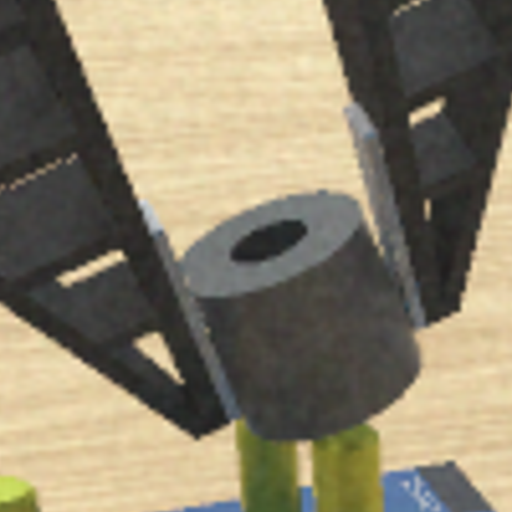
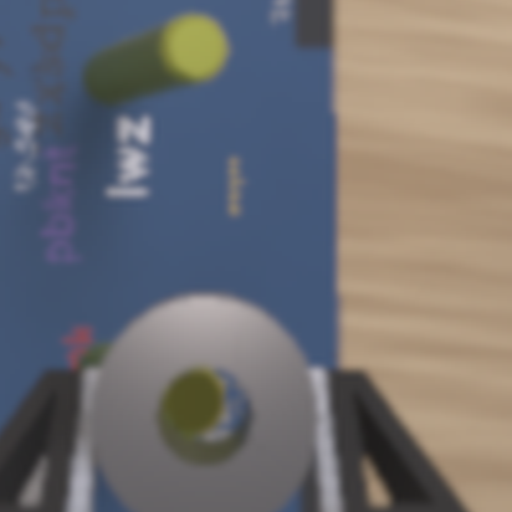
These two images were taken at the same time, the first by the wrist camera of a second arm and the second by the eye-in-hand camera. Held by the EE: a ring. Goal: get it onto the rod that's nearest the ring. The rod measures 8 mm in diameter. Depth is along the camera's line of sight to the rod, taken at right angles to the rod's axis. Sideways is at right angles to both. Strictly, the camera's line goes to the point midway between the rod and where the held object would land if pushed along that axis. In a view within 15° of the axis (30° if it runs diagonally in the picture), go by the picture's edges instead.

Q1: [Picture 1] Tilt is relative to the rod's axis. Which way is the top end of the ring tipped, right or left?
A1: It's tipped left.
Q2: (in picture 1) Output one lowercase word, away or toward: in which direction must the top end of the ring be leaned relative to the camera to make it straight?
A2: away
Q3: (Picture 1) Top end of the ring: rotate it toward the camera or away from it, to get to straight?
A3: Away
